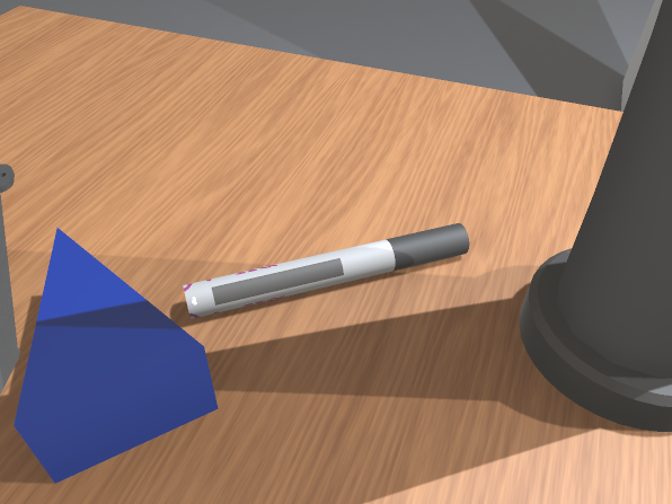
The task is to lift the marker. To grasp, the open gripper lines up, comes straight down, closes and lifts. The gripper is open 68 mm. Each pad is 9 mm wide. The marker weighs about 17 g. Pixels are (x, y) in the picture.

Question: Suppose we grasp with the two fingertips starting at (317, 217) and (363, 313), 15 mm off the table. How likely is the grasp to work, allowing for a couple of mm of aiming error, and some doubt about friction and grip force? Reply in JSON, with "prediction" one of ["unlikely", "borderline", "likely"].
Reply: {"prediction": "unlikely"}
